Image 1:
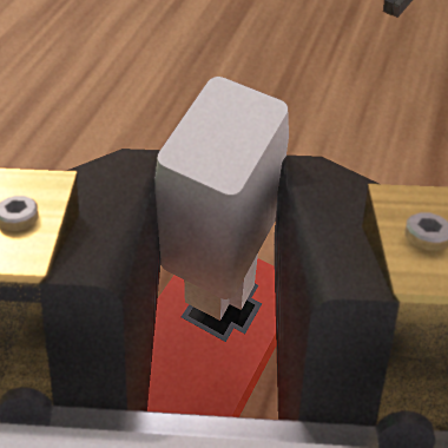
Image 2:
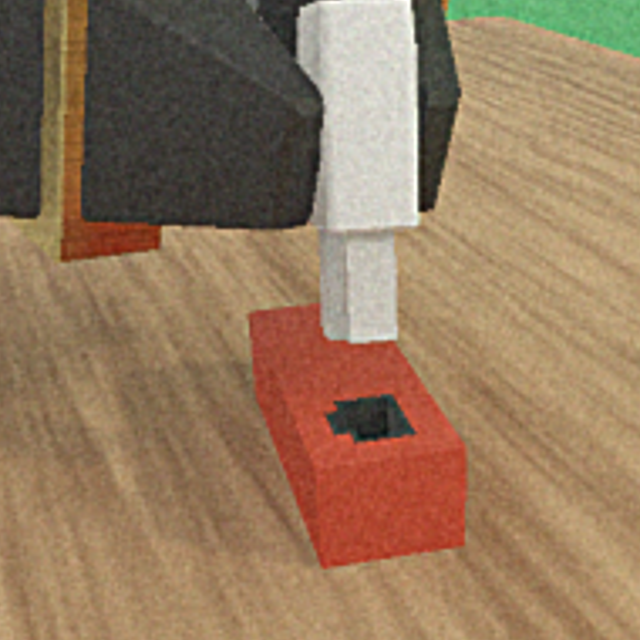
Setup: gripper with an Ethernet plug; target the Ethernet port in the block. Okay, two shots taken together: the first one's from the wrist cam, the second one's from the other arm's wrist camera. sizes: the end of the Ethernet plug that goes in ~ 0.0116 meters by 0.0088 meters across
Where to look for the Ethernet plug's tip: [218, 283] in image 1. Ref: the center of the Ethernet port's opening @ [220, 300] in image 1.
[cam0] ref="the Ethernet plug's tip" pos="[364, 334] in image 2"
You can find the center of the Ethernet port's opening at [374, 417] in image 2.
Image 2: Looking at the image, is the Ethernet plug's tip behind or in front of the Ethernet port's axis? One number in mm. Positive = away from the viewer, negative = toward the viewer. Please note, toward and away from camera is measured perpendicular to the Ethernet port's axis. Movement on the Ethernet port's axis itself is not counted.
4.4

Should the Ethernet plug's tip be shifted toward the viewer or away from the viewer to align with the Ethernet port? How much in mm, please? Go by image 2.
Toward, 4.4 mm

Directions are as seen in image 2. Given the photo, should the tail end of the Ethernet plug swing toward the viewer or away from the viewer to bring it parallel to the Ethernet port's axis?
Toward

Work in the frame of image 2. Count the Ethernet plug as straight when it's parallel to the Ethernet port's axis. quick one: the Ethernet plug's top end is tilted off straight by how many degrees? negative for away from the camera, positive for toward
-11.5°

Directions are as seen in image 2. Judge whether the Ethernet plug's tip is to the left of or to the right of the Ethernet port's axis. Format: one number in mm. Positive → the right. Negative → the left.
-1.0

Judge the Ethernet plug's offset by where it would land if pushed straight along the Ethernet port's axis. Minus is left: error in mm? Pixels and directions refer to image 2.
-1.0 mm

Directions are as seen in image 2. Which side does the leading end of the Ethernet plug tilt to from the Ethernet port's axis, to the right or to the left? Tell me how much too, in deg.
0.0 degrees
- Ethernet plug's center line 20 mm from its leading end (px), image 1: [220, 223]
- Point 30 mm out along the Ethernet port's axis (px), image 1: [248, 193]
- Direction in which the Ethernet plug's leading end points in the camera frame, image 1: [0.04, 0.64, 0.77]
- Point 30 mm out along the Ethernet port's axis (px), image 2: [367, 210]
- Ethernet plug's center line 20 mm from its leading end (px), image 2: [359, 187]
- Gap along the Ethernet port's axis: 11.0 mm
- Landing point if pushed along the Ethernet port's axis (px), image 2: [366, 404]
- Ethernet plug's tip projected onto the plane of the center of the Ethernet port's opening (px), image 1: [209, 319]
